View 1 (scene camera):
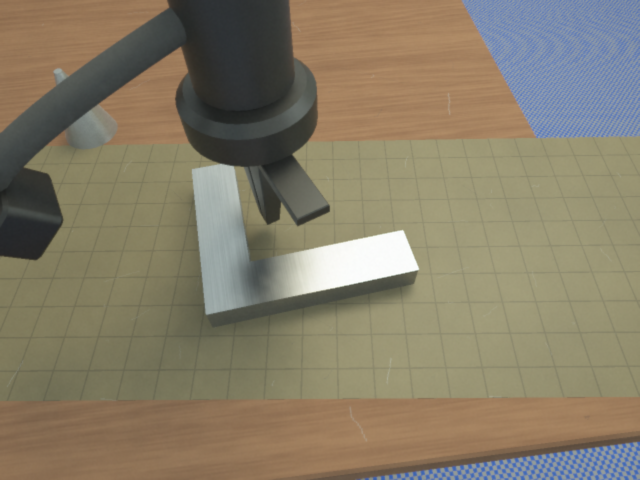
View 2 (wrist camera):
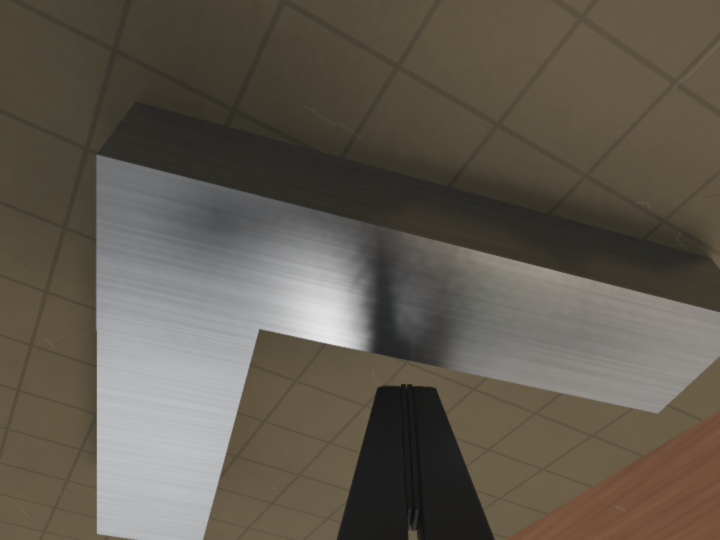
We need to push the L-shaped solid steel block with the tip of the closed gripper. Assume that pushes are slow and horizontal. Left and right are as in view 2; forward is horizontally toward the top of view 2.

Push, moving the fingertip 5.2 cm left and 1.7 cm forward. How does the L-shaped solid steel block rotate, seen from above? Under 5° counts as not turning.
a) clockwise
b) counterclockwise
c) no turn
c
